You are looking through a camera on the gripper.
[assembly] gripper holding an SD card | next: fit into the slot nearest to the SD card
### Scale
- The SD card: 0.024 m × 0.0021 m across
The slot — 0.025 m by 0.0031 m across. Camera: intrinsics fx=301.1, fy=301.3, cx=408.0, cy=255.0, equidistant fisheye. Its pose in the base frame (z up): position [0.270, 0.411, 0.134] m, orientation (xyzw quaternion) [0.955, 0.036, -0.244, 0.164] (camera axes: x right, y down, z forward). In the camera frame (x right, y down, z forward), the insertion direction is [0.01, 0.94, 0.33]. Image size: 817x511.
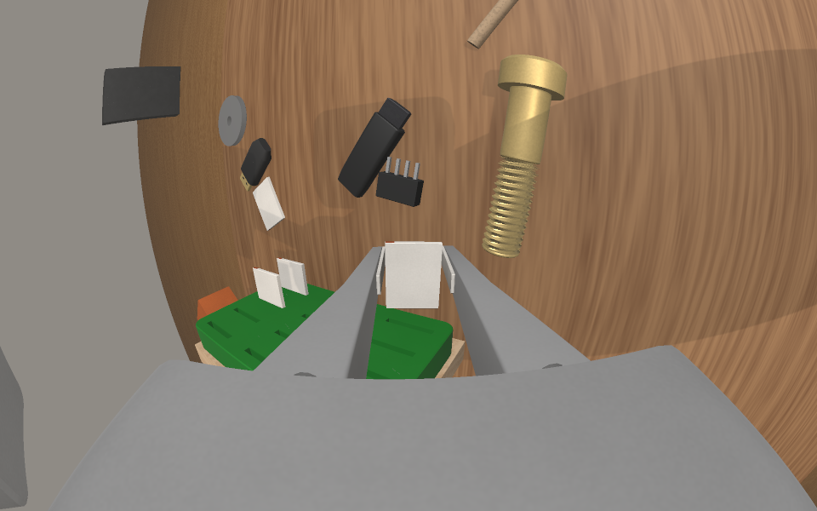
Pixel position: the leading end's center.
(412, 307)

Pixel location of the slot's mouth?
(409, 325)

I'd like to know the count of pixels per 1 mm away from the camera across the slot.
1.1

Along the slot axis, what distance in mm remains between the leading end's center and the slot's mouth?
10 mm

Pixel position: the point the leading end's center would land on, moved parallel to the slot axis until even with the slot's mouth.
(412, 325)

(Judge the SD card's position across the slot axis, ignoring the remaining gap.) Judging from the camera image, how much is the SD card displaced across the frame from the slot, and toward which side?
1 mm toward the right

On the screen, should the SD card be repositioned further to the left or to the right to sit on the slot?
It should be repositioned further to the left.

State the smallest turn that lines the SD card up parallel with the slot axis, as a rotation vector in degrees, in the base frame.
[-2, 0, 3]

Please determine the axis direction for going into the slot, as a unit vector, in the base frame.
[0.00, -1.00, 0.00]

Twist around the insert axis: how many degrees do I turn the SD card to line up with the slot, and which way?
29.3°, clockwise

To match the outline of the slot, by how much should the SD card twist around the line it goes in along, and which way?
Clockwise, 29.3°.

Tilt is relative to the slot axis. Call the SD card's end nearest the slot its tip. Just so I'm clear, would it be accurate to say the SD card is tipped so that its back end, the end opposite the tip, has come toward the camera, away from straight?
Yes

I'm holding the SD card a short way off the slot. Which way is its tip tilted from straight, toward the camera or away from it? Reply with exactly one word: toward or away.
away
